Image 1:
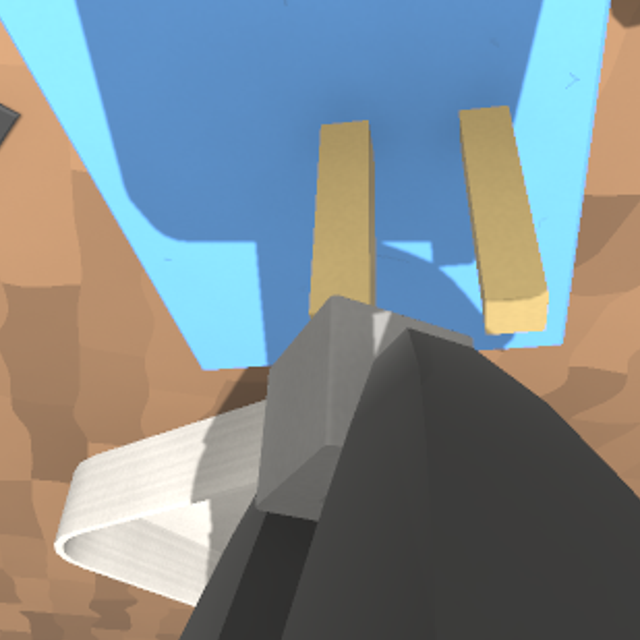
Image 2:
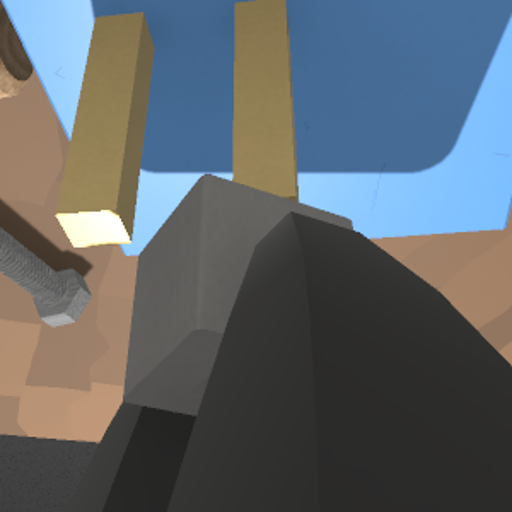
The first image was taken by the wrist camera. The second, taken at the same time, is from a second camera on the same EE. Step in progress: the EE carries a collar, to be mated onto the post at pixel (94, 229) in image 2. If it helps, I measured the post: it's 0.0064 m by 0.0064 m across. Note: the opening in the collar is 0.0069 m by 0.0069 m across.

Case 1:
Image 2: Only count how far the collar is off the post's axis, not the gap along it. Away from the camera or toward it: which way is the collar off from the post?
toward

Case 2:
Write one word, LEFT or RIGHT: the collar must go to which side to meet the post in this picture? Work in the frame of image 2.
LEFT

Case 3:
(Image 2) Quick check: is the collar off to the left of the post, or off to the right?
It's off to the right.

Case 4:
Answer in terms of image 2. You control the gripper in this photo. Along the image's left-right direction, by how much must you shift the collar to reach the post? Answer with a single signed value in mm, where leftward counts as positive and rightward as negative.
+15.1 mm

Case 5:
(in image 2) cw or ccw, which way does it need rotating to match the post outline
ccw

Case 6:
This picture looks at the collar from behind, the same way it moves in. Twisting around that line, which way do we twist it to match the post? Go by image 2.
Counterclockwise.

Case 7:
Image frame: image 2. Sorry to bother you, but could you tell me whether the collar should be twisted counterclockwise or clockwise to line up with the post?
Counterclockwise
